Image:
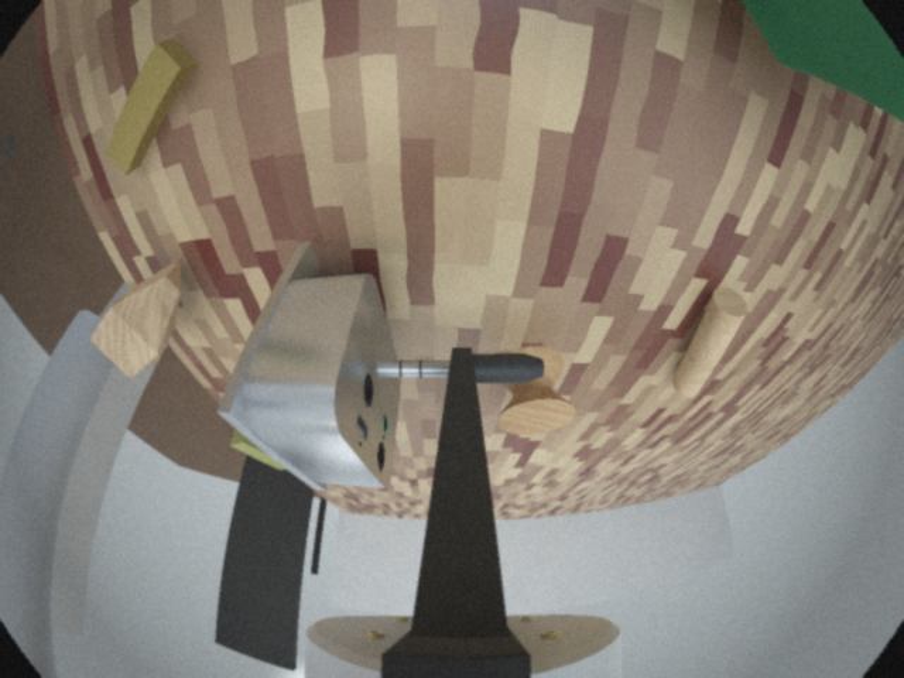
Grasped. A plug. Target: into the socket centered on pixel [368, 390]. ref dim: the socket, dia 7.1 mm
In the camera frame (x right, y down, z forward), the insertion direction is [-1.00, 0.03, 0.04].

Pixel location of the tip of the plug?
[376, 368]
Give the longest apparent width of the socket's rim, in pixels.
19 px
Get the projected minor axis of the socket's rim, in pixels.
6 px
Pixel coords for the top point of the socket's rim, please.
[368, 380]
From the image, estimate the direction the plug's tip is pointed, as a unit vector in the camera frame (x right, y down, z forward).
[-1.00, 0.00, -0.04]
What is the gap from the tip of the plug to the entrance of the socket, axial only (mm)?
1.7 mm
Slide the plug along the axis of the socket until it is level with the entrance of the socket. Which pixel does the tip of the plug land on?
[372, 368]
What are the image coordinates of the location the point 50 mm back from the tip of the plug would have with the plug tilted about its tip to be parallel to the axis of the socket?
[508, 365]
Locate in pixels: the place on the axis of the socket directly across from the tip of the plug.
[373, 390]
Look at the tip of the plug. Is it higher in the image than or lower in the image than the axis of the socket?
higher
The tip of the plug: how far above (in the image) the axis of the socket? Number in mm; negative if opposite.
8.3
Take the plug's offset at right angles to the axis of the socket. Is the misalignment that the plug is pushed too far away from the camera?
Yes
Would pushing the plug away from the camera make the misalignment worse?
Yes
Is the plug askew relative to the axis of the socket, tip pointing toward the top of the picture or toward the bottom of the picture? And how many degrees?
up, 0.9°
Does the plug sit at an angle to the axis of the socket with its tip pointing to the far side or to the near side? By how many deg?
near side, 5.1°
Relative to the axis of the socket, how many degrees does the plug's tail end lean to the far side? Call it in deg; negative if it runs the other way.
5.1
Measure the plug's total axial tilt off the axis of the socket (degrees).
5.2°
